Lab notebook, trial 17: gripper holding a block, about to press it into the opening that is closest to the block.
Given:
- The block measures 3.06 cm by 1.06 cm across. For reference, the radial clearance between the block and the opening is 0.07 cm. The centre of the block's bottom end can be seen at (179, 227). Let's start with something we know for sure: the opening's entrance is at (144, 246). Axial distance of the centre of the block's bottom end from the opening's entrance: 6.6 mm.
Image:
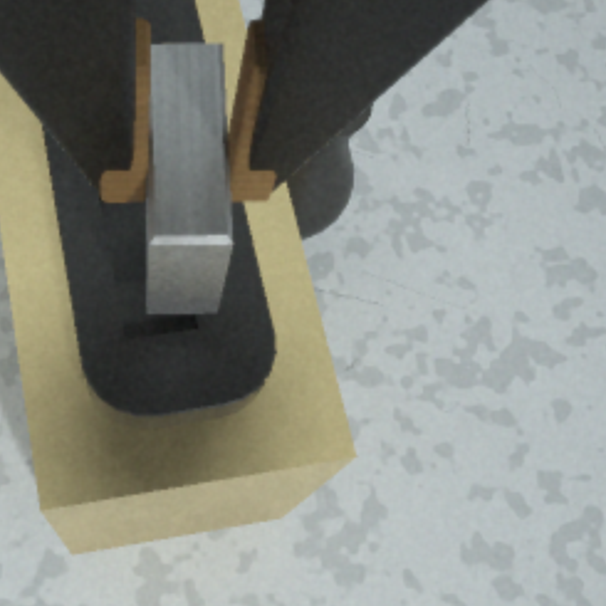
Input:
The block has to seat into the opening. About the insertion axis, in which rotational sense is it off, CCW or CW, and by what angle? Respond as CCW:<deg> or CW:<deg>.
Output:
CW:9.3

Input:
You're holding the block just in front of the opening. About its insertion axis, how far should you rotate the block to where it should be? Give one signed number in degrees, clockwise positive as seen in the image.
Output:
-9.3°

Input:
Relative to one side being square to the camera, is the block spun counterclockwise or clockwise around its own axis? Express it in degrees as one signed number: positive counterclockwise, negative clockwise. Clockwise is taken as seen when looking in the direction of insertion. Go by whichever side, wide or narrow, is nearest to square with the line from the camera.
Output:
6.2

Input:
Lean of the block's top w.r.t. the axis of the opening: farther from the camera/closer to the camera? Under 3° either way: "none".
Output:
none

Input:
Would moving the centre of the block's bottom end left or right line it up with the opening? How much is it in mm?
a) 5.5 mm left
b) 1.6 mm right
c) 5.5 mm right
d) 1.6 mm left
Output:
a

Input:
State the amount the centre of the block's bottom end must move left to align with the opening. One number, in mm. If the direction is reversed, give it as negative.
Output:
5.5

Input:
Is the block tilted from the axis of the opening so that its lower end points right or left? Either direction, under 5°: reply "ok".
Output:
ok
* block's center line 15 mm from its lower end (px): (185, 167)
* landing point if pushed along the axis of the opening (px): (177, 248)
